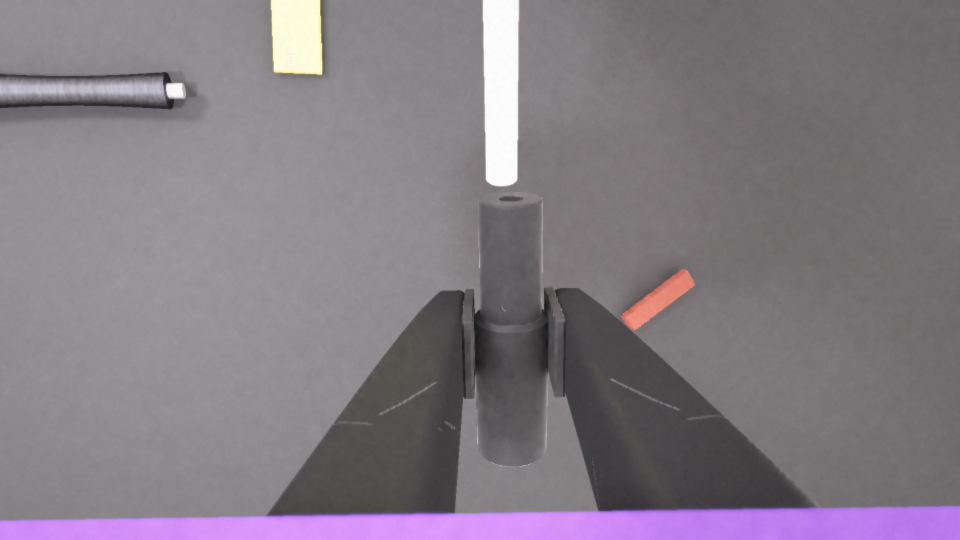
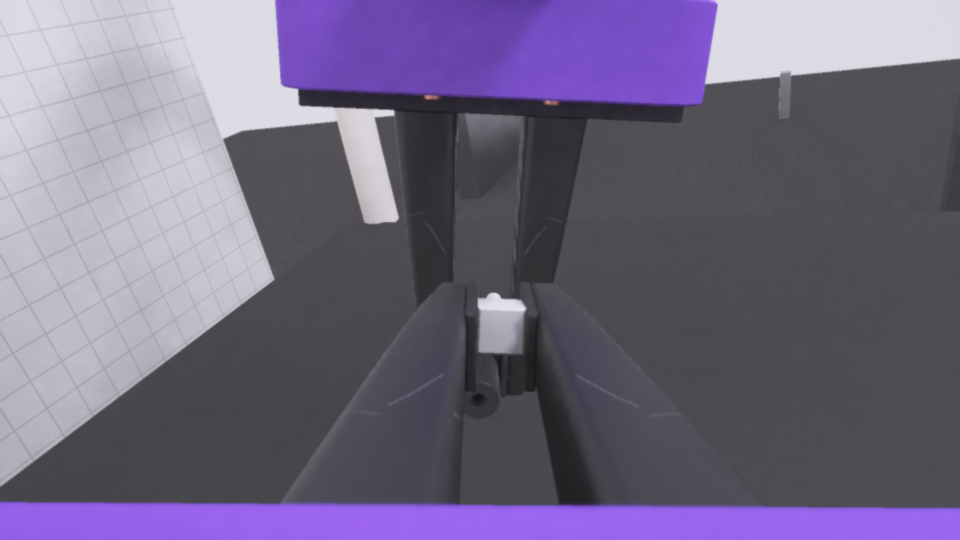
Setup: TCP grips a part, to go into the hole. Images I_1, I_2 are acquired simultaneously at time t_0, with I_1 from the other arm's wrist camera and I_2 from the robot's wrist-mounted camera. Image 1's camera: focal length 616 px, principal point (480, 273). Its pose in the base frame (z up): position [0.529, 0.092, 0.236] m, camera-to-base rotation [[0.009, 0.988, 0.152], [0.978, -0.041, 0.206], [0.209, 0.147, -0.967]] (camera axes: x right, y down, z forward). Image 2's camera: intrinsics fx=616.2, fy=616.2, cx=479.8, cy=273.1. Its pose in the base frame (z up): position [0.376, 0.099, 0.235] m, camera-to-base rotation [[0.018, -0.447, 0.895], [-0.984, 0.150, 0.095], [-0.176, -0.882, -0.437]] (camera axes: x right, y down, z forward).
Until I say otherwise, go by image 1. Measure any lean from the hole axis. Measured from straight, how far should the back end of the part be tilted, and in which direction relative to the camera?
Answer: 11°, away from the camera
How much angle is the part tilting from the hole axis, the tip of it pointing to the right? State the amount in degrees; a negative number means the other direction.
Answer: 0
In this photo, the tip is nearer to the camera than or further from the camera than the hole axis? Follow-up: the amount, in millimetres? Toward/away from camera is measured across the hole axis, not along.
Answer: 37 mm nearer
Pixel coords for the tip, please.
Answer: (501, 180)
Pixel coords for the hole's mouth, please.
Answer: (510, 198)
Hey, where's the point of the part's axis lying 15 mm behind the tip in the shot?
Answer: (501, 71)
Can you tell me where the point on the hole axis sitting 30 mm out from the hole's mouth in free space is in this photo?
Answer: (509, 41)
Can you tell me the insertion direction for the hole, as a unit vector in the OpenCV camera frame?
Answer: [0.02, 0.94, 0.34]
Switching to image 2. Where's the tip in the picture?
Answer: (493, 300)
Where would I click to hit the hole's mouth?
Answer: (478, 400)
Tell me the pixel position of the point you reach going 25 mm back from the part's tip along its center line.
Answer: (496, 313)
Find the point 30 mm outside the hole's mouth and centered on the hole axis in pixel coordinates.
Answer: (478, 452)
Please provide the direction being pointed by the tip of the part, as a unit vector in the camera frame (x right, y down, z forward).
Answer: [-0.01, -0.08, 1.00]
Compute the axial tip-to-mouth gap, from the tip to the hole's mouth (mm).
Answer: 11
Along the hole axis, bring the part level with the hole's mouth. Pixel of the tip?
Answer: (492, 288)
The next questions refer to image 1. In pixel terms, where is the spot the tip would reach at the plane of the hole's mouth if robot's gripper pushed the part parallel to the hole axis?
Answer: (502, 256)
